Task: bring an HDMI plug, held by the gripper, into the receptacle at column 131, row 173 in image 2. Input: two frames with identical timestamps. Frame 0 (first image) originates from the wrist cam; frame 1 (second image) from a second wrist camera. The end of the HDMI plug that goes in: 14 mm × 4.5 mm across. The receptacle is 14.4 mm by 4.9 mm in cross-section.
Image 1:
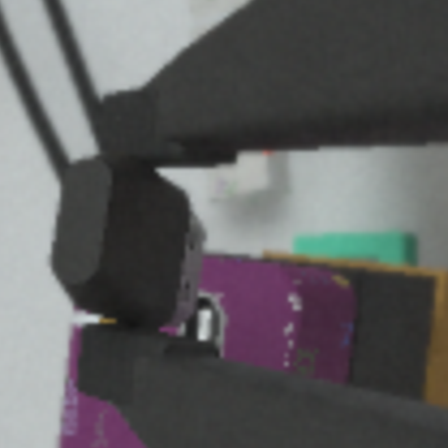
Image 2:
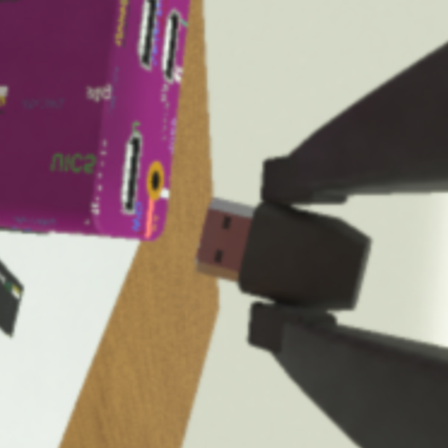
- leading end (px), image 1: x=184, y=270
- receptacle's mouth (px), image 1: x=199, y=350
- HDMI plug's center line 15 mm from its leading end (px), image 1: x=136, y=247
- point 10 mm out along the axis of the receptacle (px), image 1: x=171, y=353
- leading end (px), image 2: x=205, y=234
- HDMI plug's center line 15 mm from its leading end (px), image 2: x=282, y=254
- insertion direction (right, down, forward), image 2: [-0.95, -0.09, 0.30]
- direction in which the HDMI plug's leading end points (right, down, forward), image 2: [-0.93, -0.24, 0.29]
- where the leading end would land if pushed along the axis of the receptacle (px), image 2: x=116, y=227
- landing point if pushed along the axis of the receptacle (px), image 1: x=235, y=273

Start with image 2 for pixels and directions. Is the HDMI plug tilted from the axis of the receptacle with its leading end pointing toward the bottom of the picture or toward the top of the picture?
up

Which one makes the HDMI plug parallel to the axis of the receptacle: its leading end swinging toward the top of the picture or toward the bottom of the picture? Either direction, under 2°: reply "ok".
down

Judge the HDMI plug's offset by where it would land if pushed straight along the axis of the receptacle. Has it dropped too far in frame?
Yes

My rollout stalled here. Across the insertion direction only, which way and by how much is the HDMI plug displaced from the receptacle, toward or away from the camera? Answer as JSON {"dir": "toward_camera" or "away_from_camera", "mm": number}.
{"dir": "toward_camera", "mm": 5}

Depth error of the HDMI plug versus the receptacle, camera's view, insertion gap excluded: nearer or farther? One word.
nearer

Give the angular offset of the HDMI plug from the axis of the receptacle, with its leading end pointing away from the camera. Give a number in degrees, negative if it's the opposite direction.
0

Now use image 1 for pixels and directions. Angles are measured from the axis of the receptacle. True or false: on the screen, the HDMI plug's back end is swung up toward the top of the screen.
True

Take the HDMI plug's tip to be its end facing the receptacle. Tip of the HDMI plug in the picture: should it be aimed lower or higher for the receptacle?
higher

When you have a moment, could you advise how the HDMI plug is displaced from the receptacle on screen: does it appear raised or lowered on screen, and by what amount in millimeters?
Raised, 10 mm
